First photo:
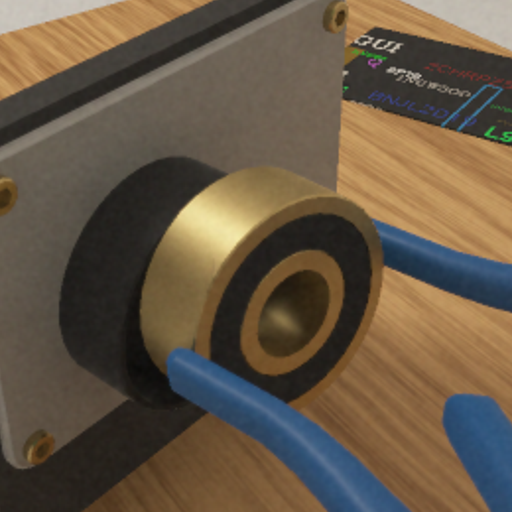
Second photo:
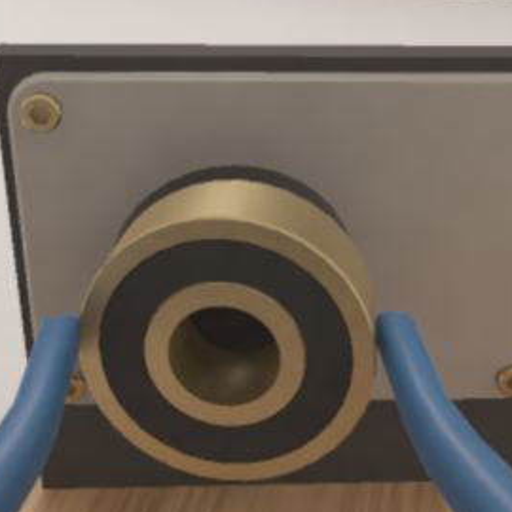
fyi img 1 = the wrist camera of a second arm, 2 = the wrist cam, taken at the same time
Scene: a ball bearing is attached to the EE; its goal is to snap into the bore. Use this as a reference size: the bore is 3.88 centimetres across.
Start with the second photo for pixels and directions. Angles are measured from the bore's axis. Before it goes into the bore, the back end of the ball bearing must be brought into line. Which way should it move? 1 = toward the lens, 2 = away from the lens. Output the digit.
2
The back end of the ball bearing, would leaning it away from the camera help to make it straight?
Yes
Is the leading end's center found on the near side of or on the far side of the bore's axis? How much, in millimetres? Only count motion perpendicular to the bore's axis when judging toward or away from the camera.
near side, 8 mm
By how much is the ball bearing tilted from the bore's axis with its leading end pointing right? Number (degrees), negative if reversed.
+9
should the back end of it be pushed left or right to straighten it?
right
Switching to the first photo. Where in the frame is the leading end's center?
(238, 279)
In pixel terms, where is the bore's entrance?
(208, 301)
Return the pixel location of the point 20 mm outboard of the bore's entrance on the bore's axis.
(304, 354)
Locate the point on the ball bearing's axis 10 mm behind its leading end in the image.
(280, 305)
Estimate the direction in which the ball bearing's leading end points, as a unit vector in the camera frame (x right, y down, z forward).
[-0.55, -0.36, 0.75]
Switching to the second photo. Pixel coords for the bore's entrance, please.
(236, 327)
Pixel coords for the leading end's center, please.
(237, 307)
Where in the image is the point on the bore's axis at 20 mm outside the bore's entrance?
(240, 416)
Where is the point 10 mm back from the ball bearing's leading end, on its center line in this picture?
(227, 344)
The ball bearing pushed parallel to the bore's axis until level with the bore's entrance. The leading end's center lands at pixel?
(236, 283)
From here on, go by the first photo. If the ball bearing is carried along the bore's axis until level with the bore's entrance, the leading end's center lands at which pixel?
(207, 263)
